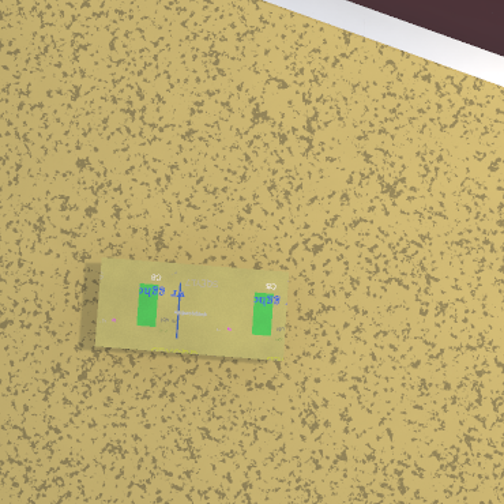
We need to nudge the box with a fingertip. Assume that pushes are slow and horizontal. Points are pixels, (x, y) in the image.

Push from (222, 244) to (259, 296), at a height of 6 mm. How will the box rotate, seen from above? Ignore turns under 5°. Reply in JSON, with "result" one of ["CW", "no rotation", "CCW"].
{"result": "CW"}
